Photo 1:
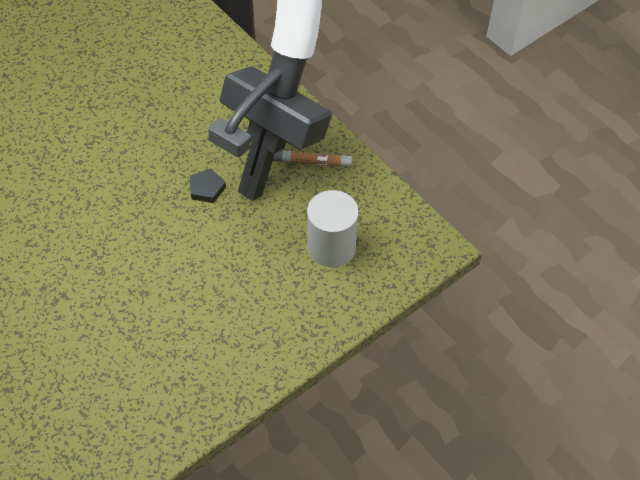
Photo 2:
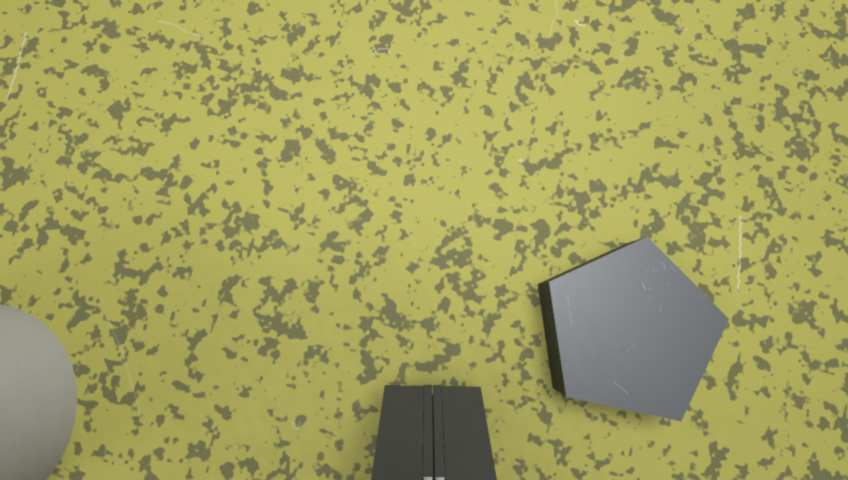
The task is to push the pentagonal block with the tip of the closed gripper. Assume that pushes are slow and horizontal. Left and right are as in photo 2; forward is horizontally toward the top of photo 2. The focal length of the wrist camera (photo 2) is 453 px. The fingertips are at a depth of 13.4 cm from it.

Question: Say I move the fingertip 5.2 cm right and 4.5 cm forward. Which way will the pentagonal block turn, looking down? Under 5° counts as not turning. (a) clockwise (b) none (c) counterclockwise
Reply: a
